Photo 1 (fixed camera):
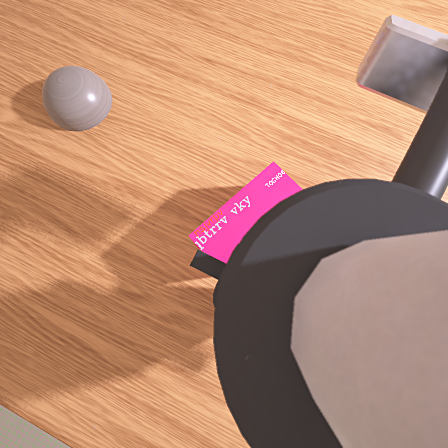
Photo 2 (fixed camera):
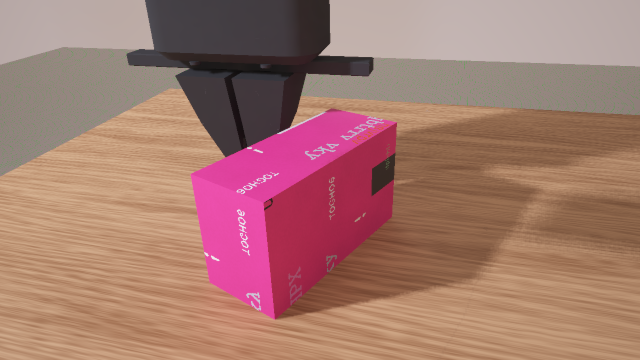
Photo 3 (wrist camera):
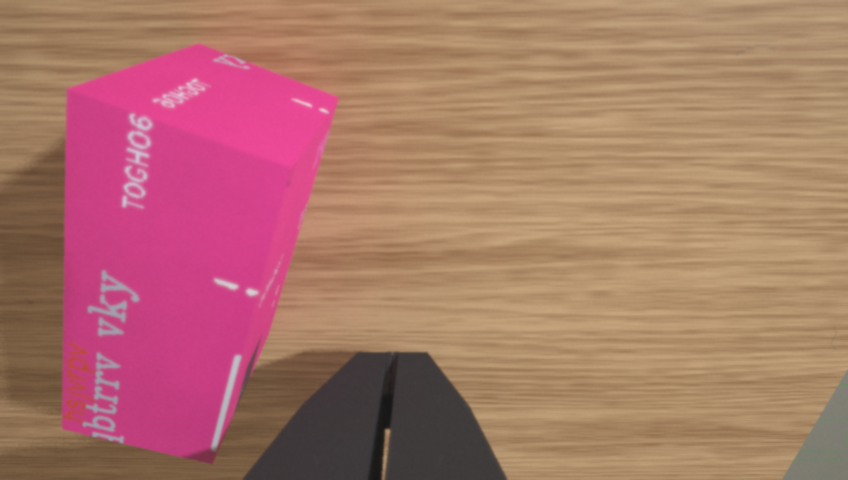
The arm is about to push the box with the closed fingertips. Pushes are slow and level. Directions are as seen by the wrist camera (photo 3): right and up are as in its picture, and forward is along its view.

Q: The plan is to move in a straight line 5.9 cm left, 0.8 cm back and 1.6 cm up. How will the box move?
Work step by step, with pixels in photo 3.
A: The push goes from [393, 368] to [181, 320].
In photo 3, it goes mostly left.
The center of mass is at [205, 257]. Projected to the push's height, it's at [219, 239].
The push's line passes below the center of mass.
Pushing left, below the center of mass, turns it clockwise.
Answer: It slides, and turns clockwise by about 50° (seen from above).
